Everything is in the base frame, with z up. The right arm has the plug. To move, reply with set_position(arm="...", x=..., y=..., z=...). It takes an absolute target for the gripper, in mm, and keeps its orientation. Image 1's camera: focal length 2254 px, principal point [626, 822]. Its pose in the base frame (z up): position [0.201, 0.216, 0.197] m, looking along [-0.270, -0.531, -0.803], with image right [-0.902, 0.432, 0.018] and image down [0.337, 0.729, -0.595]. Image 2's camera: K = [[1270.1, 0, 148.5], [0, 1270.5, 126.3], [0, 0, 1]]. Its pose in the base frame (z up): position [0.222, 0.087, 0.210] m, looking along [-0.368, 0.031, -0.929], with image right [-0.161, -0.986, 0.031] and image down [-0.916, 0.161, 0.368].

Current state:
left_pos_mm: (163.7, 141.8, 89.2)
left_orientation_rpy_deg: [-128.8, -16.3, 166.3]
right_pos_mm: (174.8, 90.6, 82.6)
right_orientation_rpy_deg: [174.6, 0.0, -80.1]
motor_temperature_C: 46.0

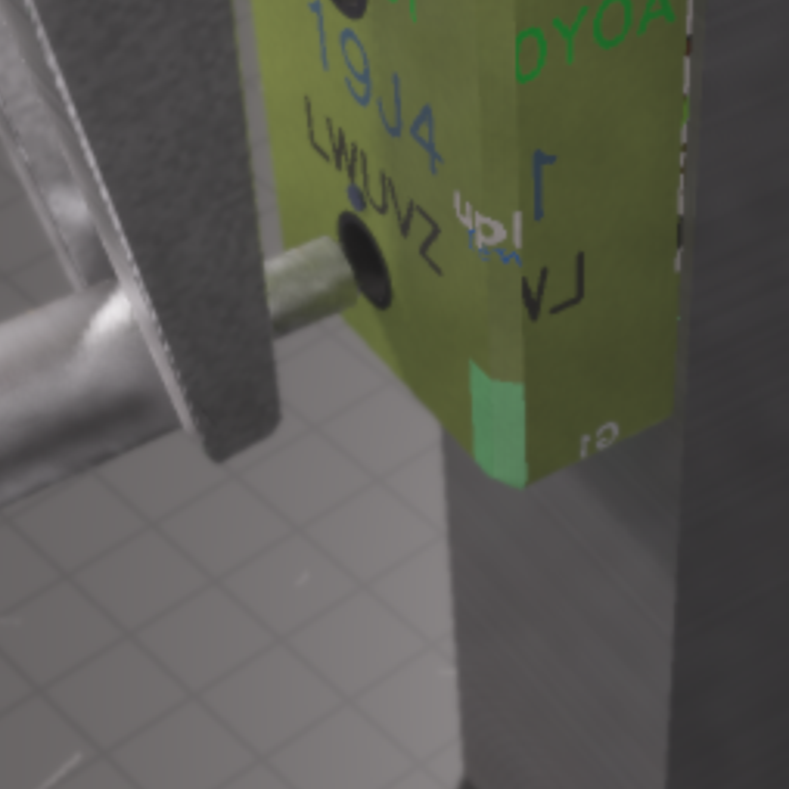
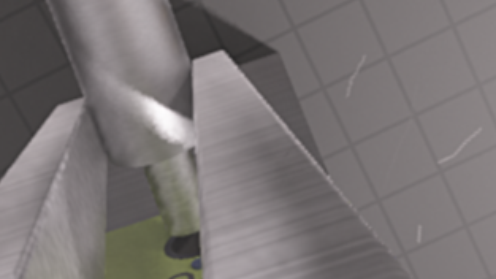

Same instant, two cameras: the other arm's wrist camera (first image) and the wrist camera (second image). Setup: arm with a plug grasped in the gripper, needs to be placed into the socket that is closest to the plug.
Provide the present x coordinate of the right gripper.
174.8
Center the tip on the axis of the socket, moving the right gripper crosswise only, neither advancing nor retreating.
set_position(arm="right", x=174.8, y=90.5, z=82.5)
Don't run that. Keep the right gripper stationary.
set_position(arm="right", x=174.8, y=90.6, z=82.6)
